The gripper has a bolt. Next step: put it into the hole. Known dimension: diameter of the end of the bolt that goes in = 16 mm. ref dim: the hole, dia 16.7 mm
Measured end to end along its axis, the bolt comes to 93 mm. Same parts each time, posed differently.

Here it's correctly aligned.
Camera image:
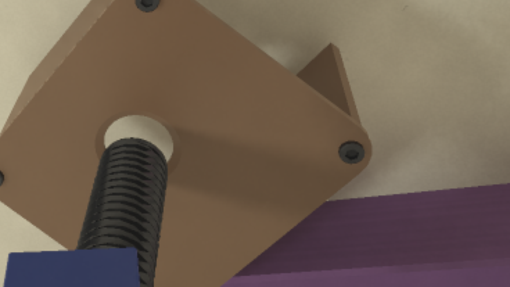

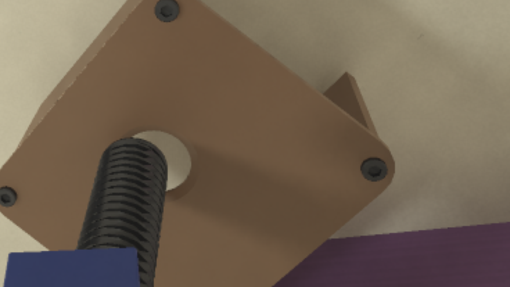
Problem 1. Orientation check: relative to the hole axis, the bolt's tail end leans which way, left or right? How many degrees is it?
1 deg right

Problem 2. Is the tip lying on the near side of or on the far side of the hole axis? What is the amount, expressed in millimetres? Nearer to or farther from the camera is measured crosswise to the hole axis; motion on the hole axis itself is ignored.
1 mm to the near side

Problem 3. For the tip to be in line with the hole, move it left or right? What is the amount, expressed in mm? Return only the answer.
5 mm right

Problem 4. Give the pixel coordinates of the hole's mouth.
[154, 164]

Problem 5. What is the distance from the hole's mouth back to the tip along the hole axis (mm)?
4

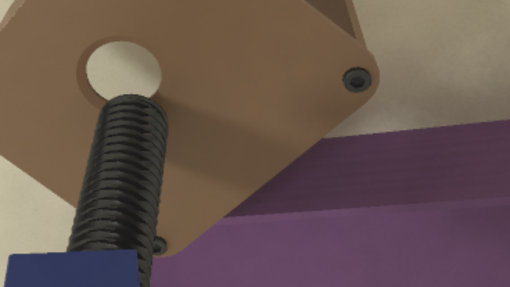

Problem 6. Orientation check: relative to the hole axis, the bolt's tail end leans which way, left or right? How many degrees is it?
1 deg right

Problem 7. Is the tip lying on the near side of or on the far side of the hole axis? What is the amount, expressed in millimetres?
10 mm to the far side

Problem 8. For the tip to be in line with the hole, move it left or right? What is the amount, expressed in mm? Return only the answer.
4 mm left

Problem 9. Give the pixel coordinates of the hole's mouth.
[122, 77]

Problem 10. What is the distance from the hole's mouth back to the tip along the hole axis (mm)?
1

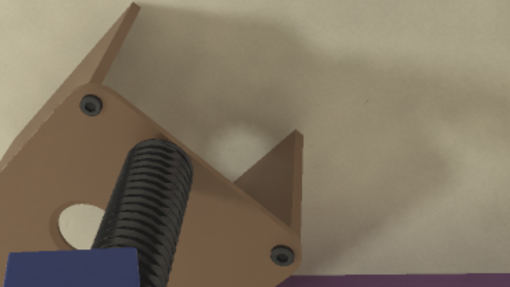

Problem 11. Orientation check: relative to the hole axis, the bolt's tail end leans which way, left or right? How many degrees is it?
0 deg

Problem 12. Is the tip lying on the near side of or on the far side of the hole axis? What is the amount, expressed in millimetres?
31 mm to the near side

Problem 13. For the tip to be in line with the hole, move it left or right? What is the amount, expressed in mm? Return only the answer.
11 mm left

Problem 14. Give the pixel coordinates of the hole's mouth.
[87, 233]

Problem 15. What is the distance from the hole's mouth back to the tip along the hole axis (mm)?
5

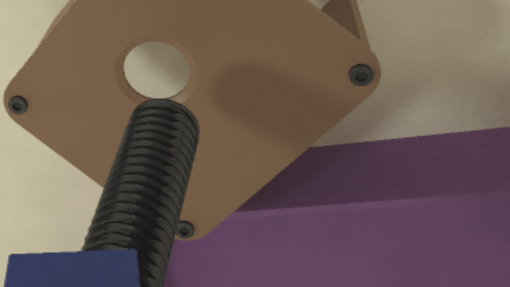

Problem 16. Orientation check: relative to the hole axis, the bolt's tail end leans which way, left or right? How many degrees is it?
3 deg left

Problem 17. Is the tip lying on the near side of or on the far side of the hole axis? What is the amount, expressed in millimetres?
1 mm to the near side

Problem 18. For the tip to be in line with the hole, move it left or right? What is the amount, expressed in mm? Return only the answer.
5 mm left

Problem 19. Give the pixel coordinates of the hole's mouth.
[155, 73]

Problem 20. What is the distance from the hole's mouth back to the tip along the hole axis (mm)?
25

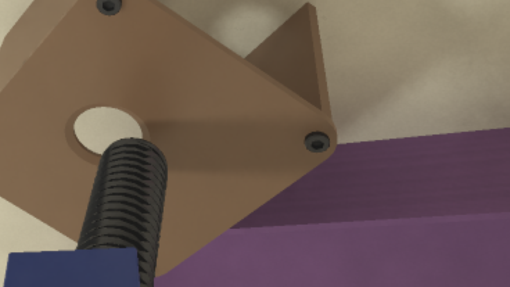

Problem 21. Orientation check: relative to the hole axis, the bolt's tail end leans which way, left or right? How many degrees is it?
2 deg left

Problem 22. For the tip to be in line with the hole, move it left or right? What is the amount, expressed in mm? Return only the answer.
7 mm left

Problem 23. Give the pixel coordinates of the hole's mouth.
[106, 136]

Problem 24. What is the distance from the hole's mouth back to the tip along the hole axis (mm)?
8
